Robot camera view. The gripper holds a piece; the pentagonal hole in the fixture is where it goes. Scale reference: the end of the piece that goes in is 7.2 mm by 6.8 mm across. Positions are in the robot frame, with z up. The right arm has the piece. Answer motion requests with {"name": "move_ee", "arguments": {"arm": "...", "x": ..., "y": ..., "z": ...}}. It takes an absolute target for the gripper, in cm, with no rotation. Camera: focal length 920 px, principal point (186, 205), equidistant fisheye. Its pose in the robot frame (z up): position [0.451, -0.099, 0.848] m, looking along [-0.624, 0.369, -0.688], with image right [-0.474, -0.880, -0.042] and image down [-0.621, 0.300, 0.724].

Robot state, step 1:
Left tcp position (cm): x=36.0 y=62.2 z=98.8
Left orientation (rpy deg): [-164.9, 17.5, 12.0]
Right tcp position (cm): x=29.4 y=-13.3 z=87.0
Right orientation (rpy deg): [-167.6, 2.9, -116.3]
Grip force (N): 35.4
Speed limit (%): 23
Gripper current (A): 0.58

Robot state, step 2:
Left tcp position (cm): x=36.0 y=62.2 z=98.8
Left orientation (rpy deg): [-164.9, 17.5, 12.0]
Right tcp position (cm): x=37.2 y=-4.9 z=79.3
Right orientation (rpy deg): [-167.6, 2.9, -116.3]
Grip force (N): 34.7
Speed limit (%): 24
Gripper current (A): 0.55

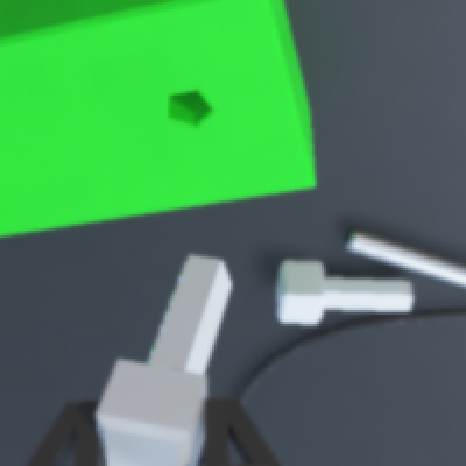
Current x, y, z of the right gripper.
x=37.2 y=-4.9 z=79.3
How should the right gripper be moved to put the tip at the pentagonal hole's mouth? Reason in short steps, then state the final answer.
Now at x=37.2 y=-4.9 z=79.3
Move by x=-0.3 y=0.7 z=-4.2
x: 37.2 - 0.3 = 36.9
y: -4.9 + 0.7 = -4.2
z: 79.3 - 4.2 = 75.1
=> {"name": "move_ee", "arguments": {"arm": "right", "x": 36.9, "y": -4.2, "z": 75.1}}
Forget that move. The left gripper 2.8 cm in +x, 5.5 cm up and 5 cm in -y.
{"name": "move_ee", "arguments": {"arm": "left", "x": 38.8, "y": 57.2, "z": 104.3}}
